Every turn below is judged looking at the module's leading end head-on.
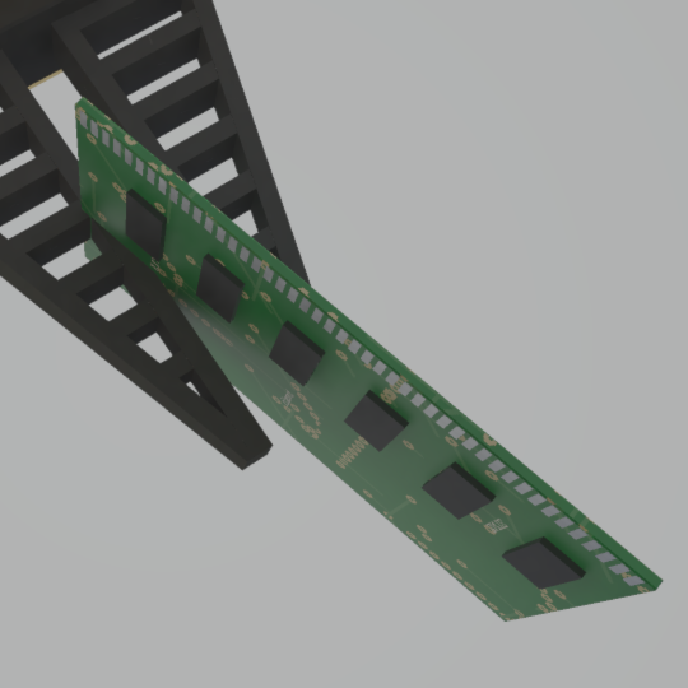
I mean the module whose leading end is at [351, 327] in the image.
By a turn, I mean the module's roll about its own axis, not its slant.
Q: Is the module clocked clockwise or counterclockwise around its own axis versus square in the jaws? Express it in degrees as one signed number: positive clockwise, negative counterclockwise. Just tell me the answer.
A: -15
